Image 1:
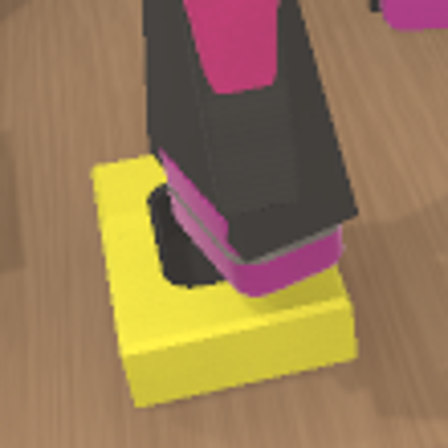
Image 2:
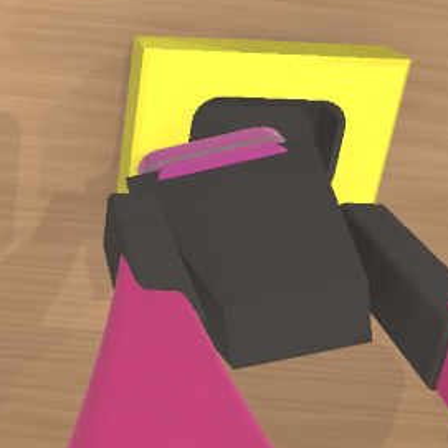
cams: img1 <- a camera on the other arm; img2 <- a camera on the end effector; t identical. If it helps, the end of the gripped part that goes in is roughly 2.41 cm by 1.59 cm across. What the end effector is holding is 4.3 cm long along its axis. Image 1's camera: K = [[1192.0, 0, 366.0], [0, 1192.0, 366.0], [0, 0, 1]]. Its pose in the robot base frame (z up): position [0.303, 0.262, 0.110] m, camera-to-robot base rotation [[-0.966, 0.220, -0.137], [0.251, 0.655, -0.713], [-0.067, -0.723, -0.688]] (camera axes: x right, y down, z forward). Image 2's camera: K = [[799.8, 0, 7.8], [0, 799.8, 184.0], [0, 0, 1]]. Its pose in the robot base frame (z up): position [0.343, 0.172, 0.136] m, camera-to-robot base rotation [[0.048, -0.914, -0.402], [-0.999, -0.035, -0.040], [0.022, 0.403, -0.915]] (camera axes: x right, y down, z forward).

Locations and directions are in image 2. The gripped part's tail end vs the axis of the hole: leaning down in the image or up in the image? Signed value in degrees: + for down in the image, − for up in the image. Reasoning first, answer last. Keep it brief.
Tip at (211, 179)
30 mm back along its center line: (264, 268)
If it were straight, that would be at (268, 269)
The difference has a component of 0.4 px up in the image
At about 6.61 px/mm, that's 0.4 / 6.61 = 0.1 mm
Its tail end leans asin(0.1 / 30) = 0° that way
Answer: 0
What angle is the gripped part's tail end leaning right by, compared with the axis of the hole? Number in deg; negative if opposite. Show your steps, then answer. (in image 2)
Tip at (211, 179)
30 mm back along its center line: (264, 268)
If it were straight, that would be at (268, 269)
The difference has a component of 3.9 px left
At about 7.44 px/mm, that's 3.9 / 7.44 = 0.5 mm
Its tail end leans asin(0.5 / 30) = 1° that way, so its tip points right
Answer: -1
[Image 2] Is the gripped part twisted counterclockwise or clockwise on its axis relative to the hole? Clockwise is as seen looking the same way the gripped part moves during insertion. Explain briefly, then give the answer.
Across its tip, its midline runs from (144, 194) to (279, 164)
Matched to the hole, that would run from (143, 176) to (279, 182)
So it's rolled about 17° counterclockwise
Answer: counterclockwise
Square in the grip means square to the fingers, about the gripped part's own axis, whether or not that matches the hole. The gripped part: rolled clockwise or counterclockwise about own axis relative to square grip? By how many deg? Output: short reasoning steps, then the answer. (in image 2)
Across its tip, its midline runs from (144, 194) to (279, 164)
Square in the fingers, that would run from (143, 176) to (279, 182)
So it's rolled about 17° counterclockwise
Answer: 17° counterclockwise
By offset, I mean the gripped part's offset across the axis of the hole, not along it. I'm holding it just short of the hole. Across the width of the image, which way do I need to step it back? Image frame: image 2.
To the right.
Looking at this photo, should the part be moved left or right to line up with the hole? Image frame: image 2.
It should be moved right.
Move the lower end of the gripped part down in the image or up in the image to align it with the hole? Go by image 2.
up
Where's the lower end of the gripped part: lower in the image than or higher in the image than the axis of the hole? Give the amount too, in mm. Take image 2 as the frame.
4.1 mm lower
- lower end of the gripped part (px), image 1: (258, 236)
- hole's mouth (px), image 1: (217, 224)
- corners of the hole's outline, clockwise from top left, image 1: (149, 188), (257, 166), (291, 263), (172, 289)
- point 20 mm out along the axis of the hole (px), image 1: (193, 99)
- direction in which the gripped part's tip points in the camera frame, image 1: [0.06, 0.71, 0.70]
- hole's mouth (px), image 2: (264, 148)
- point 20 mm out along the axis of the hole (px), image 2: (307, 198)
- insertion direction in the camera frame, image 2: [-0.02, -0.40, 0.91]
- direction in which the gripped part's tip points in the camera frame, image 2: [0.00, -0.40, 0.92]
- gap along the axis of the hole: 3.4 mm
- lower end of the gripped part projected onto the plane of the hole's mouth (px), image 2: (206, 171)
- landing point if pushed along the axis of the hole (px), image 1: (261, 256)
